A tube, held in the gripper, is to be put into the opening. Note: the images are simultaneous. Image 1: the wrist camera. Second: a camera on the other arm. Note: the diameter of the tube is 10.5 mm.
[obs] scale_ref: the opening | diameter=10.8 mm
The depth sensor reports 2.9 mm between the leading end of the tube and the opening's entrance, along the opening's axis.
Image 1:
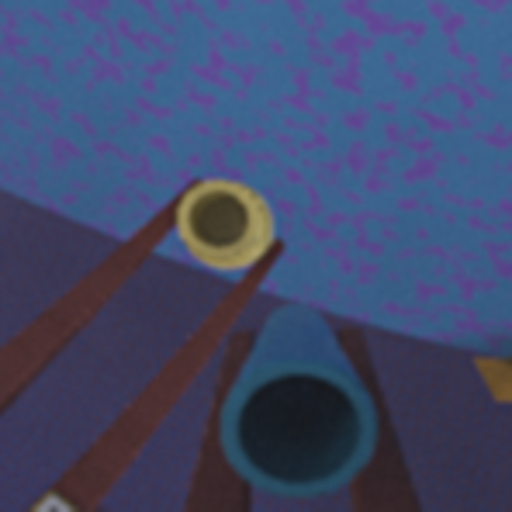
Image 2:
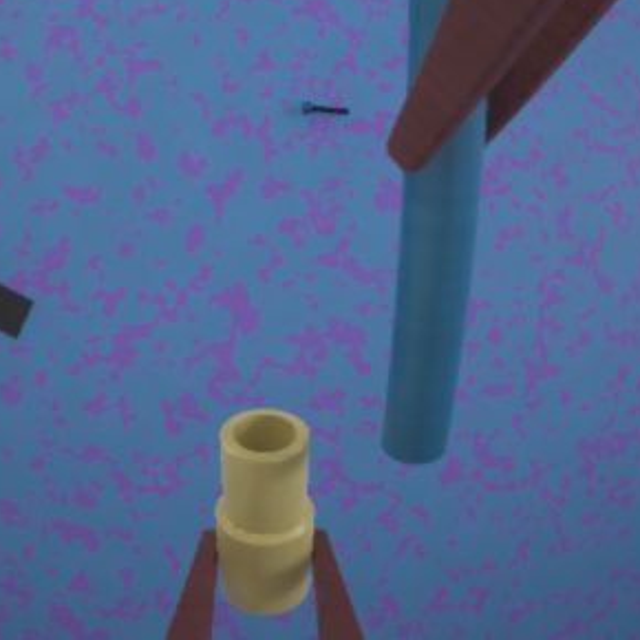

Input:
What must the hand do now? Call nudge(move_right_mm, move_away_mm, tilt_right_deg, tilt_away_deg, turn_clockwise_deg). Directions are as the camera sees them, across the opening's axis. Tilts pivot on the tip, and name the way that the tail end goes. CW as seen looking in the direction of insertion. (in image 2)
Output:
nudge(-24.2, 4.7, 0, 0, 0)
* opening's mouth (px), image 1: [218, 219]
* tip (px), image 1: [295, 332]
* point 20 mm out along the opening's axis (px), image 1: [209, 213]
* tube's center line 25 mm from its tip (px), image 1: [296, 342]
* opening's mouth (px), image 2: [264, 432]
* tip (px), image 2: [414, 443]
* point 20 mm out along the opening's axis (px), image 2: [264, 331]
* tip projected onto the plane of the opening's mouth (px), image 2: [412, 457]
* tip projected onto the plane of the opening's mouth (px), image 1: [295, 331]
